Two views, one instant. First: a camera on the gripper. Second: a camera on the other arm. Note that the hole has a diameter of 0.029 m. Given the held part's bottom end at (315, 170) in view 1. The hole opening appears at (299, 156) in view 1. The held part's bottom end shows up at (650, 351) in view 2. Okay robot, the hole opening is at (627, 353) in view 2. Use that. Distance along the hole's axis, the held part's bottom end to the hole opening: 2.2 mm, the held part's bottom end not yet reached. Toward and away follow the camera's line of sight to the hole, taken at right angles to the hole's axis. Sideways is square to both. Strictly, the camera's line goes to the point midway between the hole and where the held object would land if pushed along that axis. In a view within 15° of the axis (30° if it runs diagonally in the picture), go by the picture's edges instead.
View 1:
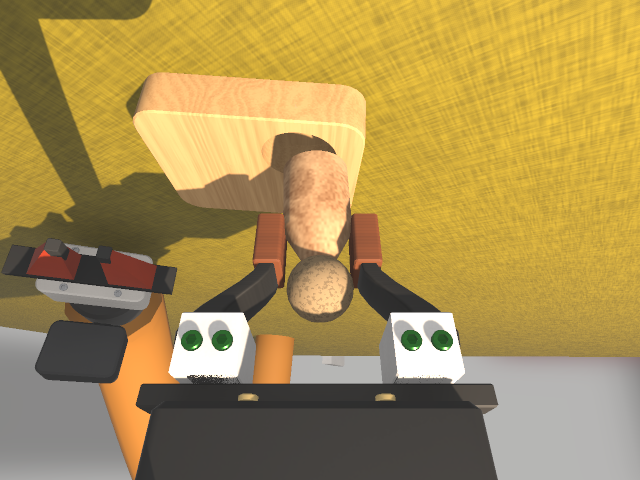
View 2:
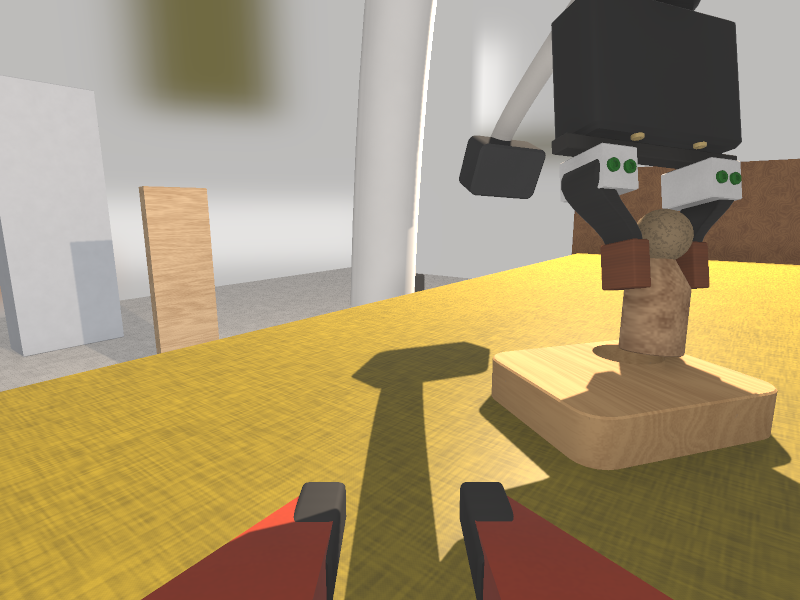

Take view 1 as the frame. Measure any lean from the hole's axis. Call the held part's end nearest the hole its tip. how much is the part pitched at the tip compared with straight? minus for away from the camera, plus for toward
-6°

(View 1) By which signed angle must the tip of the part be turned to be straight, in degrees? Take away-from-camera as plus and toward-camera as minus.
-6°

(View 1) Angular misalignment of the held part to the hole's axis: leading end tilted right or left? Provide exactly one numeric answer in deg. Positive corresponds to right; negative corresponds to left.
-5

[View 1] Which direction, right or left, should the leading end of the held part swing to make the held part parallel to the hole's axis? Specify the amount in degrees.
right, 5°

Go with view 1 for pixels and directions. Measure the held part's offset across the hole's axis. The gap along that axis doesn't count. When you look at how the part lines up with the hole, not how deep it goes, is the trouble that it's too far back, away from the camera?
Yes

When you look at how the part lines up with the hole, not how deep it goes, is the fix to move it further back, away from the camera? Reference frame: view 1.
No
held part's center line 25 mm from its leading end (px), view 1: (317, 225)
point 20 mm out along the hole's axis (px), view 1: (294, 202)
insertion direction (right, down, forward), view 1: [0.06, -0.92, 0.38]
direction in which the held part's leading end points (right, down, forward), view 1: [-0.04, -0.89, 0.46]
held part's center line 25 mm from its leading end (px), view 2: (656, 293)
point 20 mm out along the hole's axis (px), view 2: (631, 309)
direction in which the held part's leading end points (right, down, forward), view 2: [-0.06, 1.00, 0.07]
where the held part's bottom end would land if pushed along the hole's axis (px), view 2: (649, 356)
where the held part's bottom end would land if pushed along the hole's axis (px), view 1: (315, 166)
